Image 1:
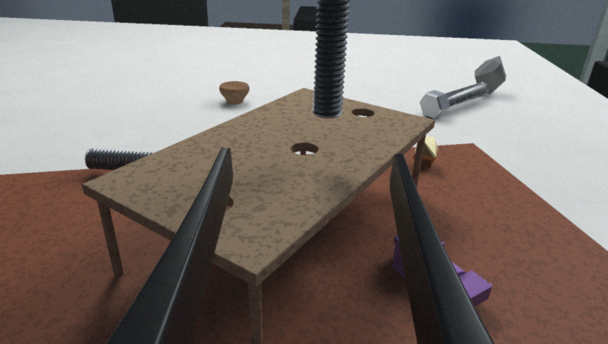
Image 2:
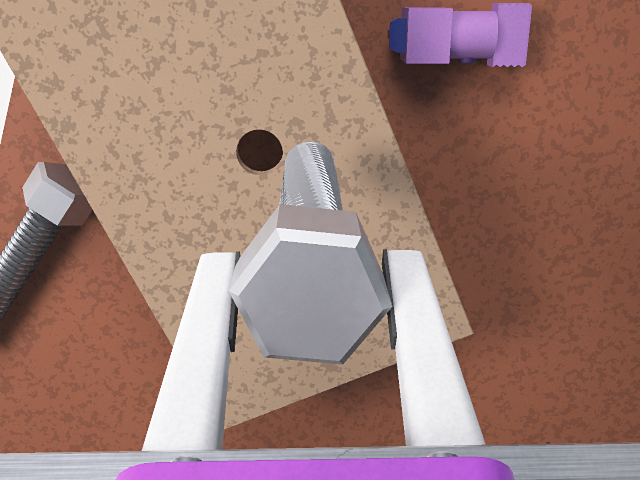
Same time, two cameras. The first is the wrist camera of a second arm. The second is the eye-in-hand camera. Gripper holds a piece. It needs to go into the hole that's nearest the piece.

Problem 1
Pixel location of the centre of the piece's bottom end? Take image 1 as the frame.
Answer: (327, 113)
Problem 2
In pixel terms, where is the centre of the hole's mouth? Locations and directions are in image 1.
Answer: (304, 148)
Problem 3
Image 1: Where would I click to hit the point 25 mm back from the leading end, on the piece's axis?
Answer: (329, 66)
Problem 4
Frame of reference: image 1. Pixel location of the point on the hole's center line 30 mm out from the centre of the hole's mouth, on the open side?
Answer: (306, 99)
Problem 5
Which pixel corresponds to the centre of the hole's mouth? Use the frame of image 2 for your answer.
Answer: (259, 152)
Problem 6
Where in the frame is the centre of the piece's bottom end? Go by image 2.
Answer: (309, 165)
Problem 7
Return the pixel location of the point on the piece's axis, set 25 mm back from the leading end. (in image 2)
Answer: (310, 187)
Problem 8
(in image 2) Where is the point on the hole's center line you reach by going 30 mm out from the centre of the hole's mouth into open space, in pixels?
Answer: (252, 174)
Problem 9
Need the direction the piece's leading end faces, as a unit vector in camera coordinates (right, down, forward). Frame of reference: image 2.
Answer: [-0.02, -0.35, 0.94]
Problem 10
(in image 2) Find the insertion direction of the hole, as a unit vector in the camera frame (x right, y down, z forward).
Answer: [-0.02, -0.34, 0.94]
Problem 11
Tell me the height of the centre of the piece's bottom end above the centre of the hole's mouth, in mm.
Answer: 27.5
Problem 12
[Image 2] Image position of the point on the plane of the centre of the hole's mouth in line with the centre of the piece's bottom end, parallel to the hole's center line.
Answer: (309, 146)
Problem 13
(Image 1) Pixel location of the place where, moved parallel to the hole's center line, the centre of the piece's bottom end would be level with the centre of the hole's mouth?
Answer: (324, 160)
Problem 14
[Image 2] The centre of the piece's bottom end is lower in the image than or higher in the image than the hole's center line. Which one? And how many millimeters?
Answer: 2.0 mm higher
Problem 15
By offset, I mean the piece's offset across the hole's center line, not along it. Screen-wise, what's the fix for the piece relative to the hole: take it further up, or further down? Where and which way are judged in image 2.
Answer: Take it further down on the screen.
